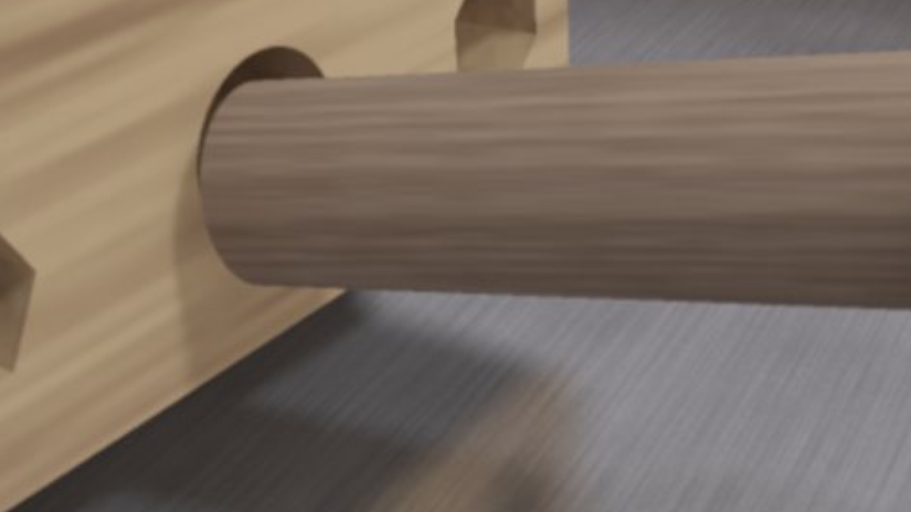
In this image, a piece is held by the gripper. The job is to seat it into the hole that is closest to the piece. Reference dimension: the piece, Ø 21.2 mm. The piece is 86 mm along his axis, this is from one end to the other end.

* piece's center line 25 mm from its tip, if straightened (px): [456, 238]
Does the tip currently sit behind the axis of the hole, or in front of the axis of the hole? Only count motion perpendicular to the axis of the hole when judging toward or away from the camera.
in front
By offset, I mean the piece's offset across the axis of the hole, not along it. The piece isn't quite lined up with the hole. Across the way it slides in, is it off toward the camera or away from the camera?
toward
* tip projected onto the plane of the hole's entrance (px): [244, 179]
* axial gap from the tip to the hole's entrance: 3 mm
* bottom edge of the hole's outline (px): [244, 246]
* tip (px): [263, 184]
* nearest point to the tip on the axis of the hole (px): [288, 152]
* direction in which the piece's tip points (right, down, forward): [-0.86, -0.05, 0.51]
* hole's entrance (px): [269, 148]
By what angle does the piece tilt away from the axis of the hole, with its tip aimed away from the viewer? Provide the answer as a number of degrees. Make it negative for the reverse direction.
-4.6
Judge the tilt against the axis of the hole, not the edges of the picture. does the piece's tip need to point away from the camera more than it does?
yes
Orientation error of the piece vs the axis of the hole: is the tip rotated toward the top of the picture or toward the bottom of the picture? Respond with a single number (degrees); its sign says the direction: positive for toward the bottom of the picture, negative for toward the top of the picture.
12.7
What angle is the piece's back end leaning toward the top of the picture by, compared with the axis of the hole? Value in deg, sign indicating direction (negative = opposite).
12.7
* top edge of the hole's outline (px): [295, 48]
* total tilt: 13.5°
